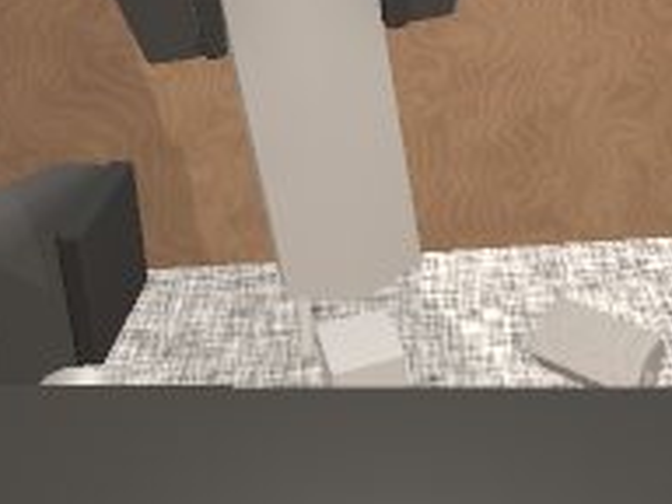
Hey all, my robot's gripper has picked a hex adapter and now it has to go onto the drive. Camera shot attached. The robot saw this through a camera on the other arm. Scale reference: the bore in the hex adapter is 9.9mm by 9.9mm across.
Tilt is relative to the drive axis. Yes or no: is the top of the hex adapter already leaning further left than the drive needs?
yes
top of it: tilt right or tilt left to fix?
right
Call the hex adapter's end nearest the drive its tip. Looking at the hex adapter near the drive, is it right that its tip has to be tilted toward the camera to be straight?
No
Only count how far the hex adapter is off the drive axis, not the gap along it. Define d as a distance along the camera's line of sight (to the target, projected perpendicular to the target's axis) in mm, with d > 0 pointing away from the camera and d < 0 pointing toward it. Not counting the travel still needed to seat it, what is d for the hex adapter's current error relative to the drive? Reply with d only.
2
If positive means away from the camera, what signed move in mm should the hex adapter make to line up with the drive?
-2 mm
